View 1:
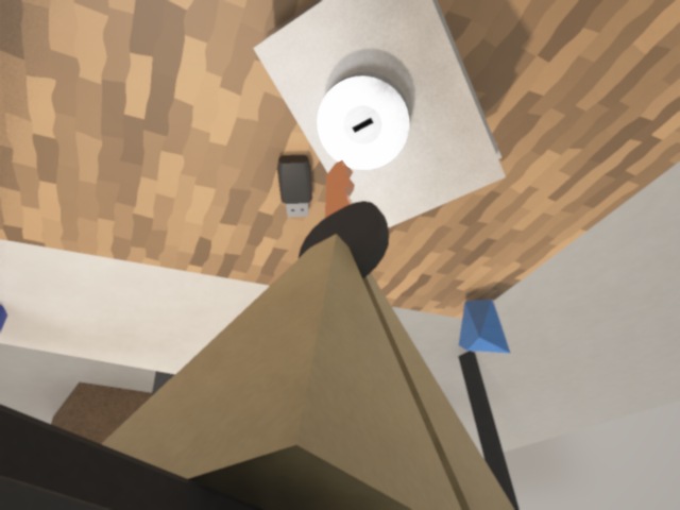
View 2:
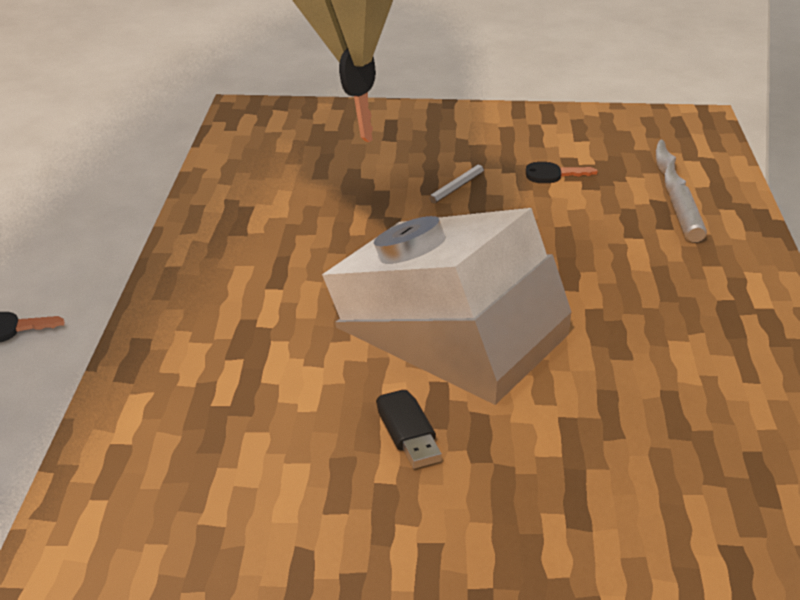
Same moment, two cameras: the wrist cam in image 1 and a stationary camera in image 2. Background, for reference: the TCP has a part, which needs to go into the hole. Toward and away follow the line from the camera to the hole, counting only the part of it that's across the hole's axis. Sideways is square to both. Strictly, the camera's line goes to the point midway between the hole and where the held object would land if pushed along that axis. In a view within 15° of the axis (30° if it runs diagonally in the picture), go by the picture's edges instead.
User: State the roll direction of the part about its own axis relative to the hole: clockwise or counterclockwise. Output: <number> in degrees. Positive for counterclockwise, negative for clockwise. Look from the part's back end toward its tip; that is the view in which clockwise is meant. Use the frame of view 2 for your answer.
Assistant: 4
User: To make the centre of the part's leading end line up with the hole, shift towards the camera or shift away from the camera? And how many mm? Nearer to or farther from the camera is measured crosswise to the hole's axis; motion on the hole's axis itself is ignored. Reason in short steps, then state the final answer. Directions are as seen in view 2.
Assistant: View 2: tip at (369, 140), hole at (406, 231)
View 1: tip at (341, 164), hole at (362, 125)
Let g be the gap along the axis, d the offset away from view 2's camera, and s the offset to the right in view 2
s ≈ -1.4 mm
In view 2 it looks 42.1 mm out along the axis: 0.97 g + 0.26 d = 42.1
In view 1 it looks 10.8 mm out along the axis: 0.27 g - 0.96 d - 0.1 s = 10.8
Solving: g = 43.1 mm, d = 1.0 mm
Final answer: Towards, 1.0 mm
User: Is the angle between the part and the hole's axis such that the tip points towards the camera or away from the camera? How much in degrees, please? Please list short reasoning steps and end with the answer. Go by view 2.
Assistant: If it were straight, the part would be seen about 80° from end-on
It's seen about 71° from end-on
Its back end leans 80 - 71 = 9° towards the camera, so its tip points away from the camera
Final answer: Away, 9°
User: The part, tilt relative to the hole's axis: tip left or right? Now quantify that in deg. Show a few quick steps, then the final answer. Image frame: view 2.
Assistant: Tip at (369, 140)
30 mm back along its center line: (358, 73)
If it were straight, that would be at (344, 74)
The difference has a component of 13.5 px right
At about 2.38 px/mm, that's 13.5 / 2.38 = 5.7 mm
Its back end leans asin(5.7 / 30) = 11° that way, so its tip points left
Final answer: Left, 11°
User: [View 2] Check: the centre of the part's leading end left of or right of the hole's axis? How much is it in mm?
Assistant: Left, 1.4 mm
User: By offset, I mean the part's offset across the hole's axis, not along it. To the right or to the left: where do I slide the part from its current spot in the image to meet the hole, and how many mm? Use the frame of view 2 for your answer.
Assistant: To the right, 1.4 mm
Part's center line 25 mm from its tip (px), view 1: (341, 226)
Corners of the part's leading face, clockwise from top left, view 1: (335, 163), (342, 158), (347, 164), (340, 169)
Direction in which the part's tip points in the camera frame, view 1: [0.00, -0.69, 0.72]
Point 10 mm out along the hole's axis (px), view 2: (398, 210)
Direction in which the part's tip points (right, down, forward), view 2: [0.14, 0.87, 0.48]
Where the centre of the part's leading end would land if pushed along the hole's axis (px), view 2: (403, 231)
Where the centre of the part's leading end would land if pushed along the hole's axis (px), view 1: (359, 120)
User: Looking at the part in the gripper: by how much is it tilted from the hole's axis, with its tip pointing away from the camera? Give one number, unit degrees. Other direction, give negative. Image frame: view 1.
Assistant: -9
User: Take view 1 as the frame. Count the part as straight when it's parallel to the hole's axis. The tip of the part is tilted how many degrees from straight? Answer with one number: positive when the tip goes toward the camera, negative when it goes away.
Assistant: +9°
